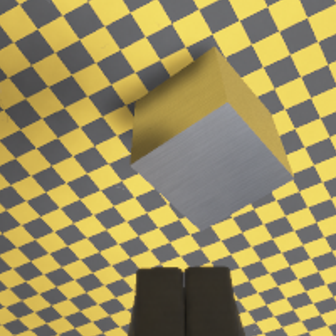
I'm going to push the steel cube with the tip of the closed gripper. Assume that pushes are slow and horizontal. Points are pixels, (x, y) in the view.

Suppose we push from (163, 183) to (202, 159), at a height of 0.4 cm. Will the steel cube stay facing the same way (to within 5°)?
No.

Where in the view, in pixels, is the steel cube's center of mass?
(208, 136)

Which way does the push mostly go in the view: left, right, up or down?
right
